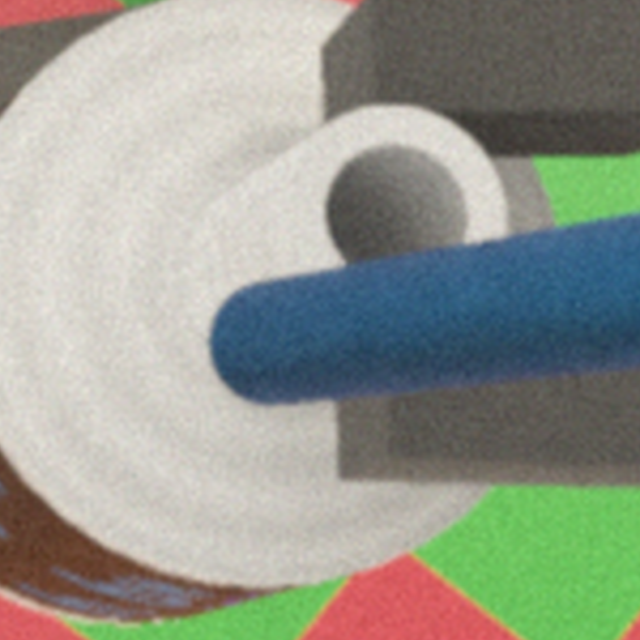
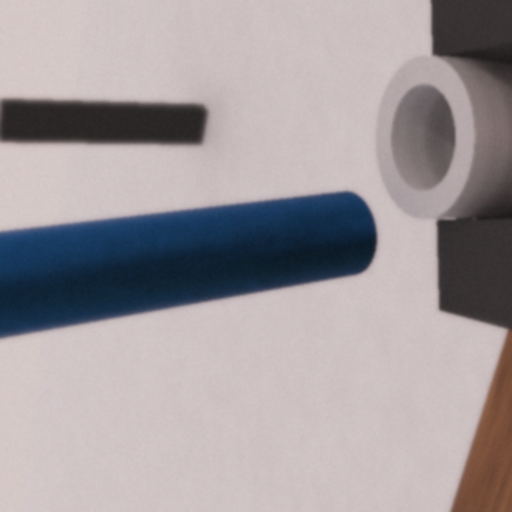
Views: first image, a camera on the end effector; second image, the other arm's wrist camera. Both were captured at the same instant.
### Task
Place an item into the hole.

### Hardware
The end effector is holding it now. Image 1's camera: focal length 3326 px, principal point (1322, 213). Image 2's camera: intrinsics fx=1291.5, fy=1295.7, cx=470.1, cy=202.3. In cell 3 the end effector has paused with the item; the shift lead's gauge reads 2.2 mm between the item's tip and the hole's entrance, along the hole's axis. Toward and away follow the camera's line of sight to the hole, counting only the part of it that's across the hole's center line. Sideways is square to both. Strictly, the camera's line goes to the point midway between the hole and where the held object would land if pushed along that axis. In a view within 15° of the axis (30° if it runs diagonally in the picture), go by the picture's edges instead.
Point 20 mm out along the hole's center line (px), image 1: (481, 168)
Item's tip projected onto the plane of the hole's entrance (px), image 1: (262, 347)
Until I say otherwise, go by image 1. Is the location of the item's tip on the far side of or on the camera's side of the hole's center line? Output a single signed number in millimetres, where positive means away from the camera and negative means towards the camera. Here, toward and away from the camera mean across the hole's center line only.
-14.2
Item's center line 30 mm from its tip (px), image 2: (106, 269)
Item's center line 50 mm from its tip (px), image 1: (575, 299)
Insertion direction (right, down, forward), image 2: [0.77, -0.01, 0.63]
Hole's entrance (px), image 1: (397, 215)
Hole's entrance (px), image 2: (422, 137)
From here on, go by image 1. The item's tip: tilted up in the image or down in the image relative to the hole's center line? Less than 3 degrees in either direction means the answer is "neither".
Up
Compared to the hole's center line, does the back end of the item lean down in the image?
Yes
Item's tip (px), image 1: (270, 343)
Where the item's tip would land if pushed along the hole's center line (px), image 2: (365, 232)
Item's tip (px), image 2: (349, 233)
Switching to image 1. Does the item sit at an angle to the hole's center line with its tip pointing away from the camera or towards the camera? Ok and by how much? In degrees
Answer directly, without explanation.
Towards, 3 degrees
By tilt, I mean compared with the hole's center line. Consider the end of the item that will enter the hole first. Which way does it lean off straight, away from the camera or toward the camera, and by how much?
Toward the camera, 3°
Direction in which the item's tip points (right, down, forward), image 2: [0.70, -0.10, 0.71]
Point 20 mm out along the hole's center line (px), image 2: (255, 133)
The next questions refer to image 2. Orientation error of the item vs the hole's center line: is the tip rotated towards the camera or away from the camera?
Away
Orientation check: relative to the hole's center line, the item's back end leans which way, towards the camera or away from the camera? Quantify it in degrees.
Towards, 6 degrees
